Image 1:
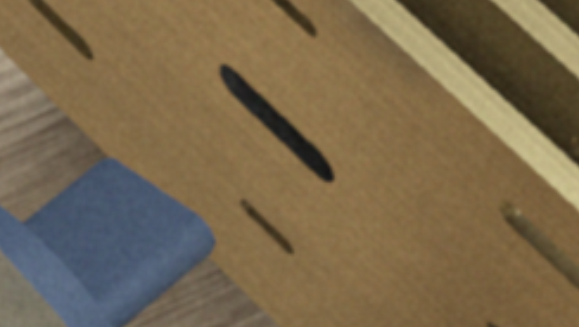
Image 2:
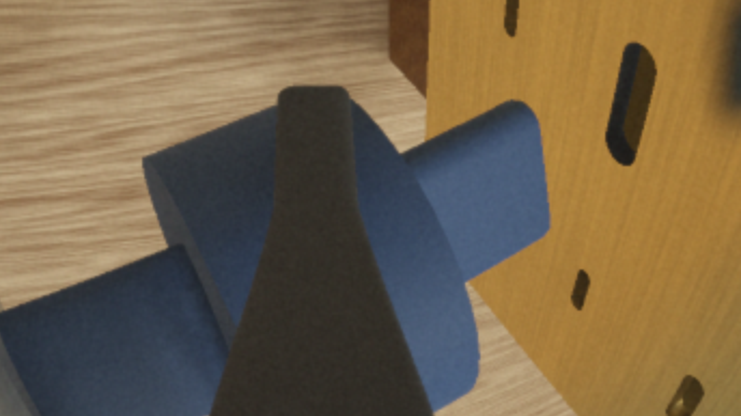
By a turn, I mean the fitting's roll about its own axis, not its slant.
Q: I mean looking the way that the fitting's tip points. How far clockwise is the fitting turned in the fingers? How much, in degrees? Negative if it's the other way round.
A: -17.3
